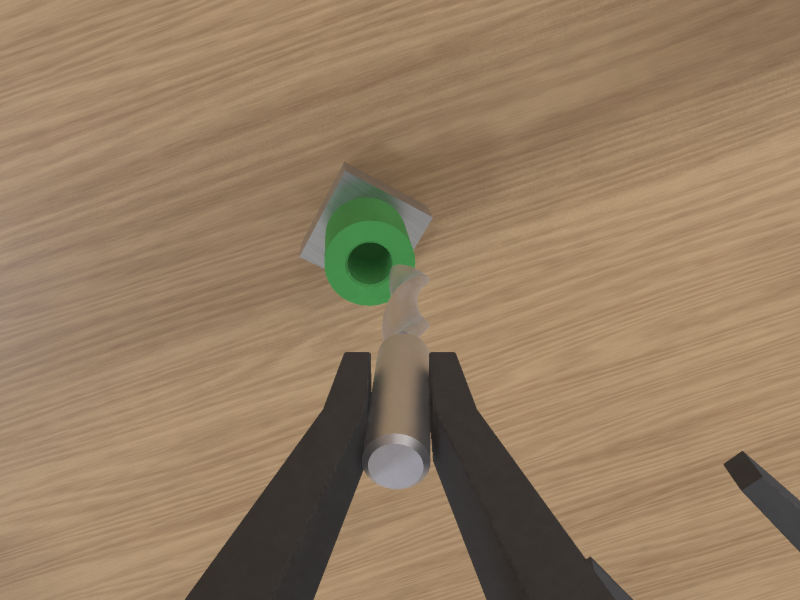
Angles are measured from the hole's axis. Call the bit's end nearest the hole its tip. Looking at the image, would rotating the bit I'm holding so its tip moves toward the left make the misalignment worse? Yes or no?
No
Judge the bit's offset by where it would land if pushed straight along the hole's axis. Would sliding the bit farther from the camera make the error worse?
Yes
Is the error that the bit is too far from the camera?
Yes
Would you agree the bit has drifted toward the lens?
No
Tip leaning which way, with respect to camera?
Away from the camera.
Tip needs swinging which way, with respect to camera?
Toward the camera.
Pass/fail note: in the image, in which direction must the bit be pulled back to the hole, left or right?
Left
